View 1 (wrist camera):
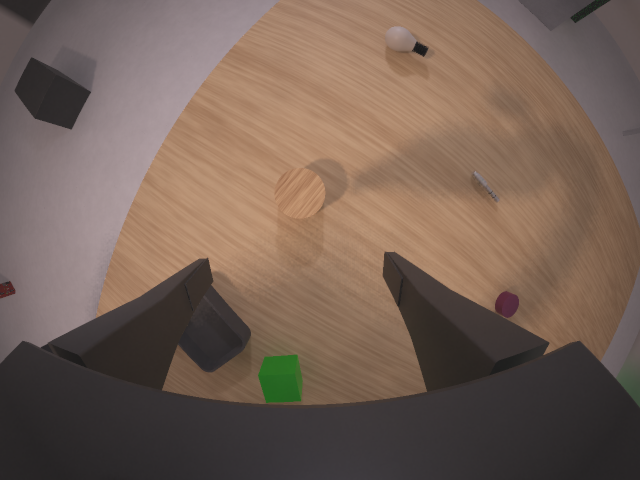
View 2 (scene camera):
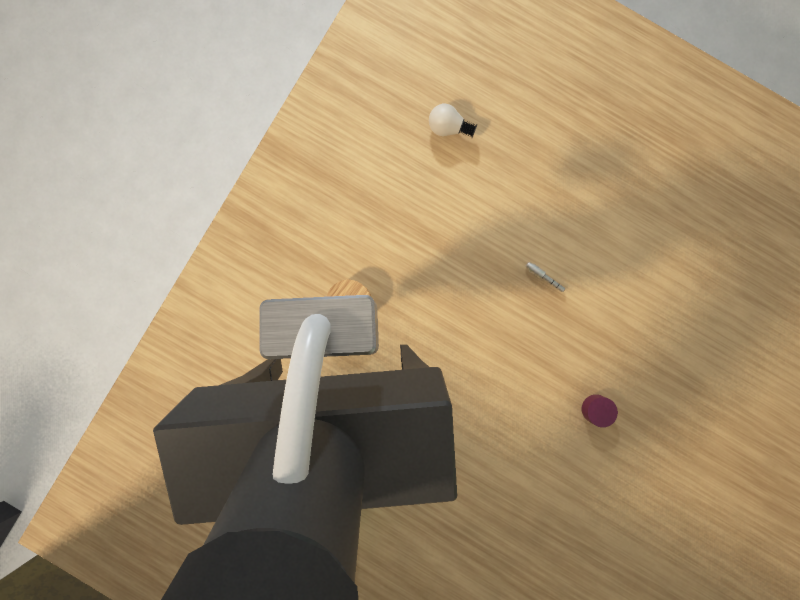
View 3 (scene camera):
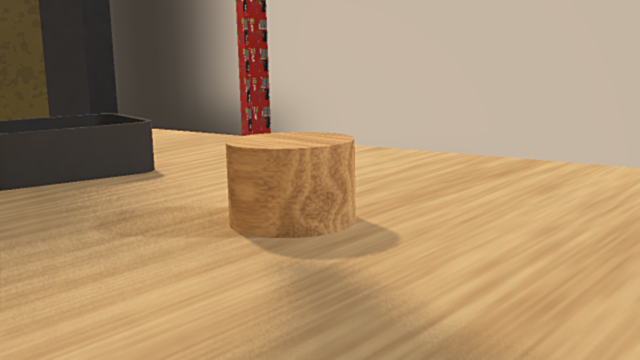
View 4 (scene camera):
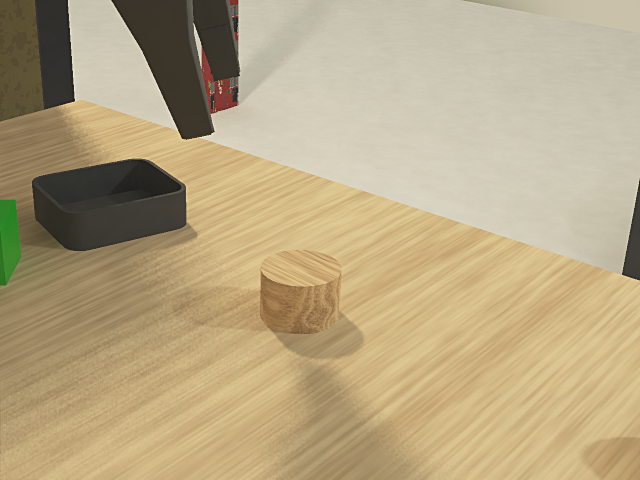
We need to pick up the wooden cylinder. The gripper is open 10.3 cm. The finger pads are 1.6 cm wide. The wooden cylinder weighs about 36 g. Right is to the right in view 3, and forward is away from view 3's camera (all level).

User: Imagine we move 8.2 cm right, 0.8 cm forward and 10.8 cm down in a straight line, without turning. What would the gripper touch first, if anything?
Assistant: Nothing
